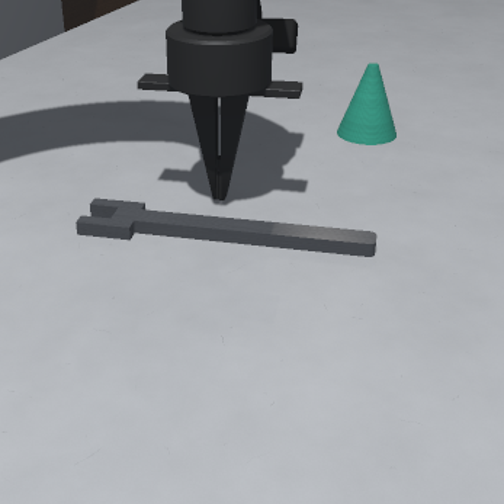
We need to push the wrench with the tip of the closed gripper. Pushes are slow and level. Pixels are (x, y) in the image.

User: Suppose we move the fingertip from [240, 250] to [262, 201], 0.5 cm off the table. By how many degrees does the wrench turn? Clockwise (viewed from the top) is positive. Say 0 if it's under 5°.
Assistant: -33
